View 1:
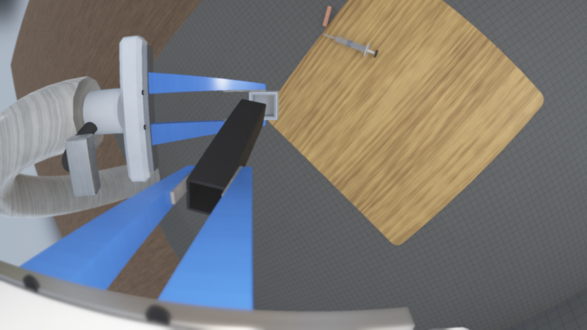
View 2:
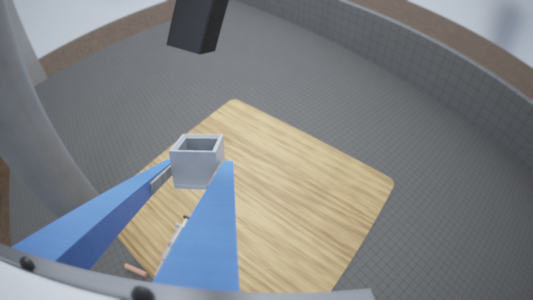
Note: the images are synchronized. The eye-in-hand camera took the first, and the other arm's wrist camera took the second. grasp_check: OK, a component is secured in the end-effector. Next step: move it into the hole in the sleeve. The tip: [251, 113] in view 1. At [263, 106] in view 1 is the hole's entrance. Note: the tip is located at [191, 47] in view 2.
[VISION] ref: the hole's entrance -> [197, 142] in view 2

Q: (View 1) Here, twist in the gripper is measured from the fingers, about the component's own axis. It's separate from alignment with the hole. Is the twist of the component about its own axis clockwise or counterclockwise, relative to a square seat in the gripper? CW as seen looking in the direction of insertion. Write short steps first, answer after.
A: Across its tip, its midline runs from [239, 110] to [264, 115]
Square in the fingers, that would run from [239, 112] to [264, 113]
So it's rolled about 11° clockwise
Final answer: Clockwise
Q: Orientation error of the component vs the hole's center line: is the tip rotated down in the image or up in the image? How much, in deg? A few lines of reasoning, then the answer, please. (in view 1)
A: Tip at [251, 113]
50 mm back along its center line: [234, 144]
If it were straight, that would be at [239, 122]
The difference has a component of 22.0 px down in the image
At about 1.6 px/mm, that's 22.0 / 1.6 = 13.8 mm
Its tail end leans asin(13.8 / 50) = 16° that way, so its tip points up in the image
Final answer: Up, 16°
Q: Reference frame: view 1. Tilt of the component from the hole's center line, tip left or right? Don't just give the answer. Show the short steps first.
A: Tip at [251, 113]
50 mm back along its center line: [234, 144]
If it were straight, that would be at [239, 122]
The difference has a component of 6.8 px left
At about 1.59 px/mm, that's 6.8 / 1.59 = 4.3 mm
Its tail end leans asin(4.3 / 50) = 5° that way, so its tip points right
Final answer: Right
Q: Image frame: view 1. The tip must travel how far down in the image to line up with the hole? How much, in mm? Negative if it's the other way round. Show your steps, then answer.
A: Tip at [251, 113], hole at [263, 106]
Gap along the axis ≈ 53.7 mm
Pushed straight in, it lands at [260, 106]
Its miss has a component of 0.4 px down in the image
Scale that way ≈ 1.06 px/mm
Offset = 0.4 / 1.06 = 0.4 mm
Final answer: -0.4
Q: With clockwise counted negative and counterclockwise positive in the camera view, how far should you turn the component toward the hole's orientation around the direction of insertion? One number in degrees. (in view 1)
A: +12°
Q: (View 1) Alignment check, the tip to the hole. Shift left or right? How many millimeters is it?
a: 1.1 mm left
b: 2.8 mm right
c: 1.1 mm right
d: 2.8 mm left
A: b
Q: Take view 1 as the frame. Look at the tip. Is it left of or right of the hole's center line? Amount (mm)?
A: Left, 2.8 mm
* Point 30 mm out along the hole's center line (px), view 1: [259, 109]
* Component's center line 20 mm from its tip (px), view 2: [200, 10]
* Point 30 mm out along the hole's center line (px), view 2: [193, 90]
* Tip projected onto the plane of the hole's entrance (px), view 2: [197, 143]
